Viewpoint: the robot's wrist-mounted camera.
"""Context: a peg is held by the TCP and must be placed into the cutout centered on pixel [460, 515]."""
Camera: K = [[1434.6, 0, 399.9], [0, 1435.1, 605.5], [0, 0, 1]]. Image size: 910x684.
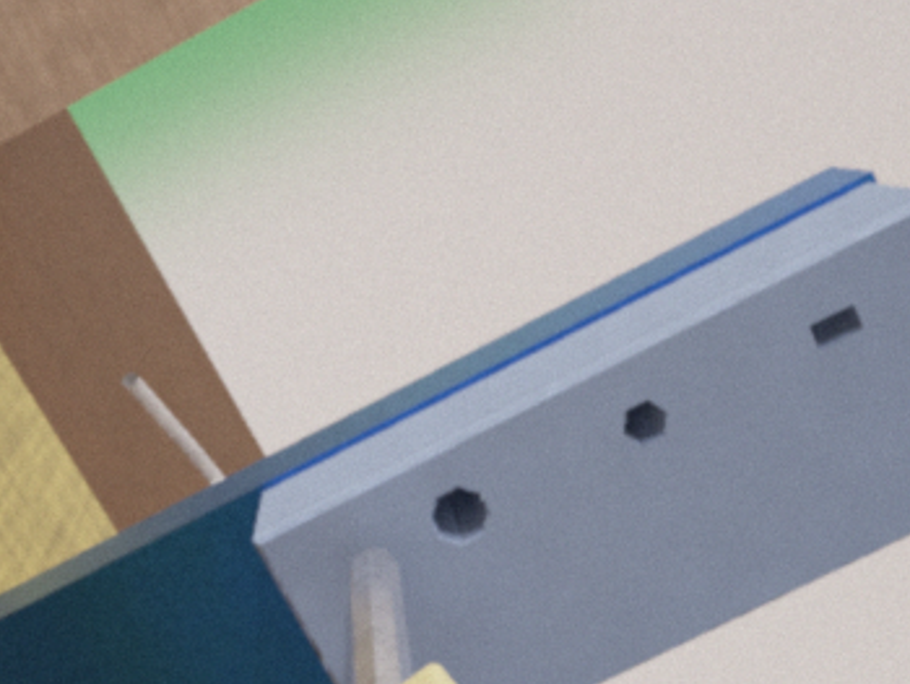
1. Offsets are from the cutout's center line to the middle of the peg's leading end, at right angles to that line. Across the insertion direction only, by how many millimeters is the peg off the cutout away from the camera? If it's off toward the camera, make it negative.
+4.9 mm
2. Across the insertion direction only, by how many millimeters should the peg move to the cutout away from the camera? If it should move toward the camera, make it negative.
-4.9 mm
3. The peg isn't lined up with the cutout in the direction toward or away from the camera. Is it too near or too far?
Too far
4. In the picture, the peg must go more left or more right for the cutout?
More right
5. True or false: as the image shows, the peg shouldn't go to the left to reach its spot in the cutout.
True
